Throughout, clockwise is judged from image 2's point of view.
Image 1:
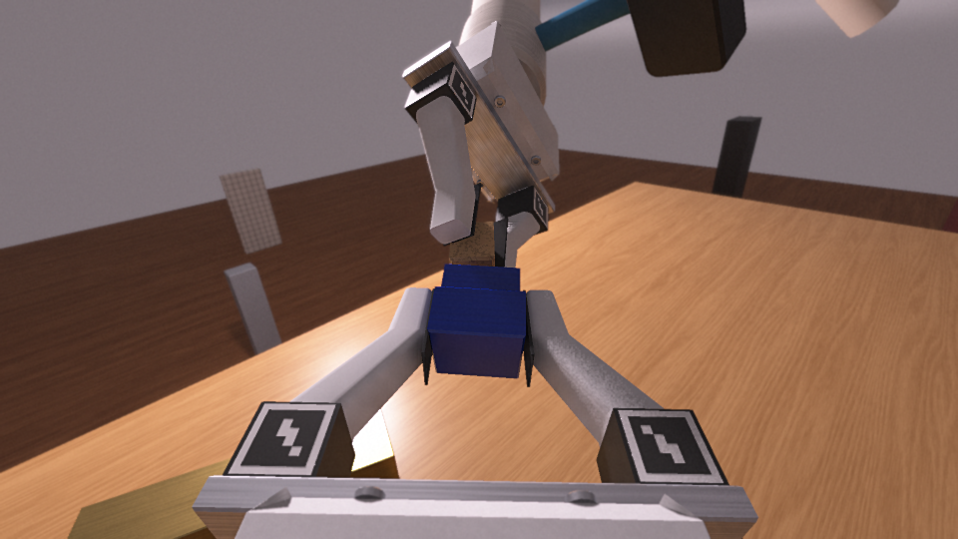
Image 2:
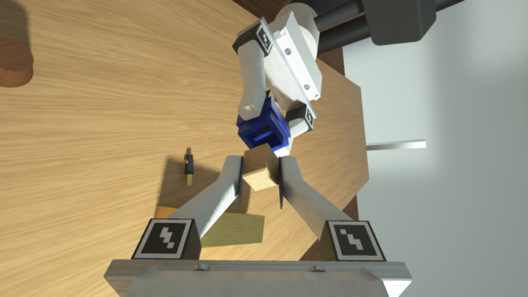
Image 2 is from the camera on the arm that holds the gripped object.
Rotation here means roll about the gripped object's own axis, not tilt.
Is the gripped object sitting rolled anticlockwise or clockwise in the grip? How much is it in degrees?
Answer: anticlockwise, 30 degrees
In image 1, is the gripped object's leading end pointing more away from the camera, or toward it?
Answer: toward
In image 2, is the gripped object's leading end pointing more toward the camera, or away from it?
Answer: away
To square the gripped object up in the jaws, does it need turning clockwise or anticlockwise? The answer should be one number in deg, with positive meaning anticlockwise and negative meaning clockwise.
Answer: -30
